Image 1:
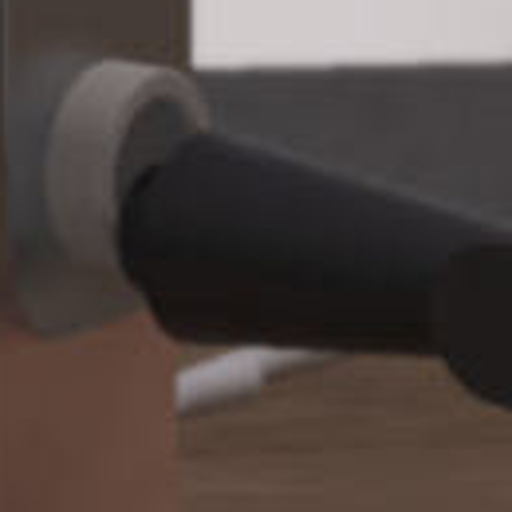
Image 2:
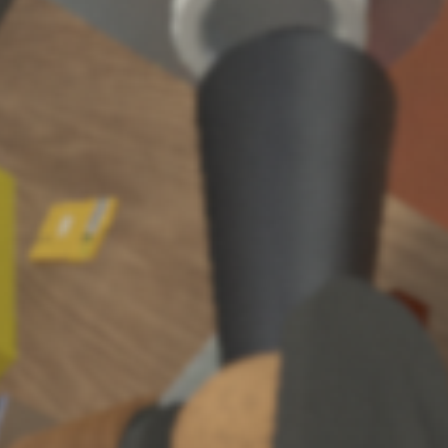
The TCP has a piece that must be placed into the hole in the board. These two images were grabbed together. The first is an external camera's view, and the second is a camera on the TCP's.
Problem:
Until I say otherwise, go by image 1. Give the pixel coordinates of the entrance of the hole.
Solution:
[158, 171]

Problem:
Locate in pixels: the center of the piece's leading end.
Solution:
[154, 227]

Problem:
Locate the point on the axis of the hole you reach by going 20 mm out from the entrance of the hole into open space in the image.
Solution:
[309, 198]

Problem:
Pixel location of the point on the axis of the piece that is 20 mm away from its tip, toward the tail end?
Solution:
[303, 256]

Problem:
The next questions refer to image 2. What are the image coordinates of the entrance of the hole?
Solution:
[270, 33]

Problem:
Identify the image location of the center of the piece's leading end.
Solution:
[296, 73]

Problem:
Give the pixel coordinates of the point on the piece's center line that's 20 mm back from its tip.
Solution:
[294, 190]

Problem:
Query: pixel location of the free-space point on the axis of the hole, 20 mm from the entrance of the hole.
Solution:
[268, 148]

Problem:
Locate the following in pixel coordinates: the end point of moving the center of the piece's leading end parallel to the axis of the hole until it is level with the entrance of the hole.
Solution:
[296, 68]

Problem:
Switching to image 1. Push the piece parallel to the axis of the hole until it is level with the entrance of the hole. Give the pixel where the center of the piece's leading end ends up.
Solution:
[148, 226]

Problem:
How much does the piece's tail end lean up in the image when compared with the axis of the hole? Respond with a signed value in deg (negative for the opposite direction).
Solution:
0.1

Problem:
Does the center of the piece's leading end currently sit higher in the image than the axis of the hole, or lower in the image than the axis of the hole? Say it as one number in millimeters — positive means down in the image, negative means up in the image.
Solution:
6

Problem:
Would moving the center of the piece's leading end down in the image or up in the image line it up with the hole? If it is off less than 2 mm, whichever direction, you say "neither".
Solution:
up

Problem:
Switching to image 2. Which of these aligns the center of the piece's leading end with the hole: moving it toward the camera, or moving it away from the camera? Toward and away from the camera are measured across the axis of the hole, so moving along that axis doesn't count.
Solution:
toward

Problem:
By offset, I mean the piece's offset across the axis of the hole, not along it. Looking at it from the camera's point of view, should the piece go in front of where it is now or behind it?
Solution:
front

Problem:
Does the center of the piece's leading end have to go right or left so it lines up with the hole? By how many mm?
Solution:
3 mm left

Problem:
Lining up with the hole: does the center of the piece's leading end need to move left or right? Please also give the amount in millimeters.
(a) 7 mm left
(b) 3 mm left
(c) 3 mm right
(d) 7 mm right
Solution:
b
